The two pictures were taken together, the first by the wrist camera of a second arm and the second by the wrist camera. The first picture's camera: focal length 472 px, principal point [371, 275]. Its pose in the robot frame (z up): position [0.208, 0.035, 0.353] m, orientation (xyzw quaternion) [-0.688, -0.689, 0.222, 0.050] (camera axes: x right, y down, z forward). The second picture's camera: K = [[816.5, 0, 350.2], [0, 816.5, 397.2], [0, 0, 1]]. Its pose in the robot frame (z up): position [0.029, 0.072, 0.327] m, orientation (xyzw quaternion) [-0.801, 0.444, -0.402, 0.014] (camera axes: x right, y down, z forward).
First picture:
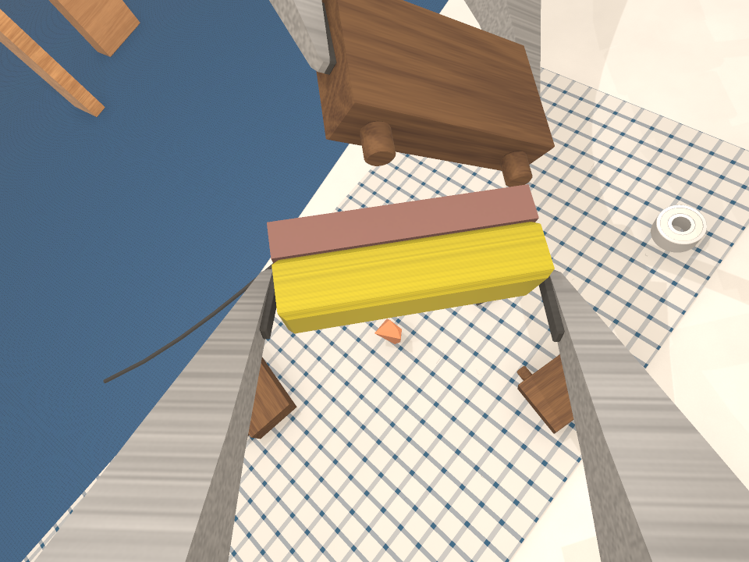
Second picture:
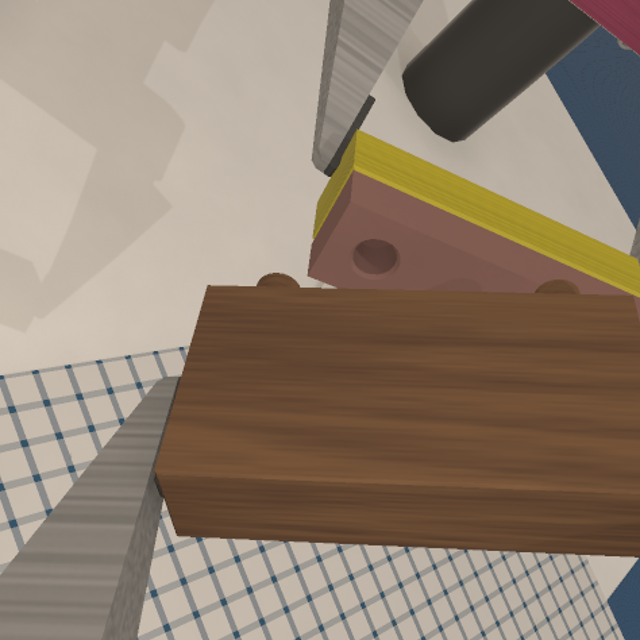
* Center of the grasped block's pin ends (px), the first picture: [456, 171]
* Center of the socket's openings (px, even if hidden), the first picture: [397, 218]
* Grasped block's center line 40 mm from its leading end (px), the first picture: [427, 49]
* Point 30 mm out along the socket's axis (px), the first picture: [377, 122]
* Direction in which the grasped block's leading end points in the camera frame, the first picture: [0.15, 0.94, -0.29]
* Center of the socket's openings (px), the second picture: [486, 306]
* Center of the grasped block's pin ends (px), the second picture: [416, 291]
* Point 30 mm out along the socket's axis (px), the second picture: [496, 432]
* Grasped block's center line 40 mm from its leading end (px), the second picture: [411, 483]
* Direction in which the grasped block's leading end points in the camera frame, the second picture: [0.07, -0.74, 0.67]
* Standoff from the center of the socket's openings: 9.0 mm
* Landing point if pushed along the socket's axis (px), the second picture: [416, 257]
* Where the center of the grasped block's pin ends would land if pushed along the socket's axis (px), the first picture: [464, 202]
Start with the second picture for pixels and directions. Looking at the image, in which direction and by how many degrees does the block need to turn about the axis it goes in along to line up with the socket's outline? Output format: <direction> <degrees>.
clockwise 27.2
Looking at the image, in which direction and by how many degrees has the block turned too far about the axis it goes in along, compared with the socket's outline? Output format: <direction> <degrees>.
counterclockwise 27.2
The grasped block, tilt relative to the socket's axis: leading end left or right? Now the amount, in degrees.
Right, 0.7°
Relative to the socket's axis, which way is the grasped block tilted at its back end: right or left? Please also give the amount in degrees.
Left, 0.7°
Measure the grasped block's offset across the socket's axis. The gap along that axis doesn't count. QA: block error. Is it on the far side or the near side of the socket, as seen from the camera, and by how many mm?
Near side, 12.7 mm
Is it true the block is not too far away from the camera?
Yes
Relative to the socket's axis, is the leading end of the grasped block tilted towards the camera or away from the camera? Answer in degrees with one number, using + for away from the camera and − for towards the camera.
1.1
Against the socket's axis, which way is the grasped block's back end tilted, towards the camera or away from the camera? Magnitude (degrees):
Towards, 1.1°
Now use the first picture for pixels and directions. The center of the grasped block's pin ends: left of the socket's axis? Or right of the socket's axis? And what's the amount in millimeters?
Right, 17.6 mm
